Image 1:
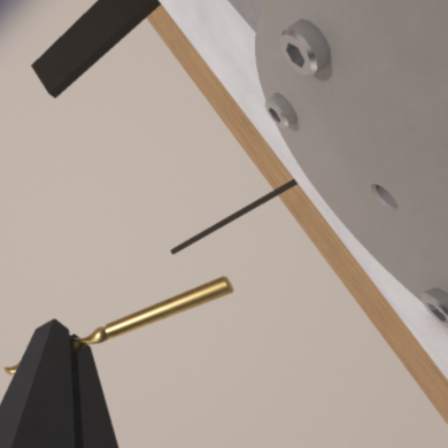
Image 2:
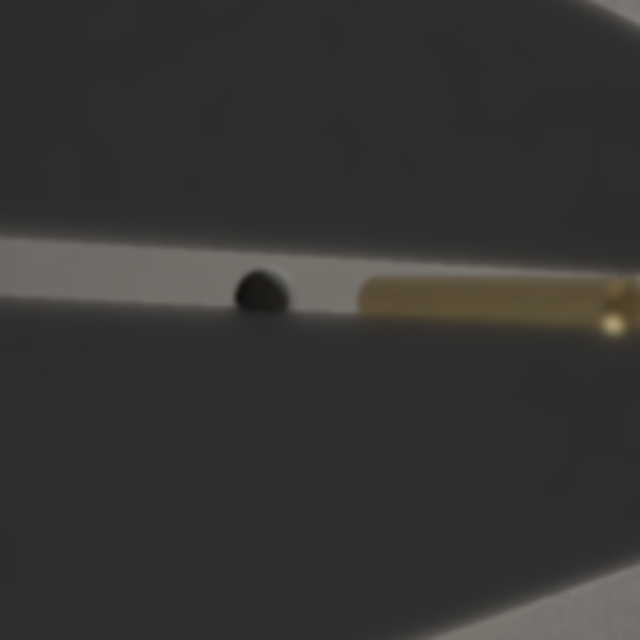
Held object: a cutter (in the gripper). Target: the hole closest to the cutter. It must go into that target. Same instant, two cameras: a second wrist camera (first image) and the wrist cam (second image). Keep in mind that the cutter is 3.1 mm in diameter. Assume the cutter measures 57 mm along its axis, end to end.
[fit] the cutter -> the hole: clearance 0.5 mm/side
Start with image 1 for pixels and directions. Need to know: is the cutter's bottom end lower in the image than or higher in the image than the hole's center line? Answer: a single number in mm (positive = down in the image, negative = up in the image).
+1.2

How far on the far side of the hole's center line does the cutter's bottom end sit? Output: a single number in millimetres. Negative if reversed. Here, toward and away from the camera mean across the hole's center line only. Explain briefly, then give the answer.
Image 1: leading end at [229, 283], hole at [384, 197]
Image 2: leading end at [377, 302], hole at [264, 297]
Let g be the gap along the axis, d the offset away from image 1's camera, and s the offset downward in image 1
s ≈ 1.2 mm
In image 1 it looks 23.3 mm out along the axis: 0.95 g + 0.31 d = 23.3
In image 2 it looks -0.3 mm across the axis (down is positive): -0.77 d - 0.64 s = -0.3
Solving: g = 24.7 mm, d = -0.6 mm
=> -0.6

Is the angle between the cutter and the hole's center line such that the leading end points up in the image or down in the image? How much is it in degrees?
down, 5°

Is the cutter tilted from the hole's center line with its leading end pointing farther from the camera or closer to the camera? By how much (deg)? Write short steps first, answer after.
Leading end at [229, 283]
50 mm back along its center line: [28, 363]
If it were straight, that would be at [21, 387]
The difference has a component of 13.7 px farther from the camera
At about 2.81 px/mm, that's 13.7 / 2.81 = 4.9 mm
Its rear end leans asin(4.9 / 50) = 6° that way, so its leading end points closer to the camera
=> closer, 6°
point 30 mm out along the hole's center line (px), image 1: [198, 291]
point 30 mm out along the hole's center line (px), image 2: [432, 311]
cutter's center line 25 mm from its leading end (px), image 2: [624, 308]
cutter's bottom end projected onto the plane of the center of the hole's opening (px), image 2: [247, 292]
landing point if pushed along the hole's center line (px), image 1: [391, 203]
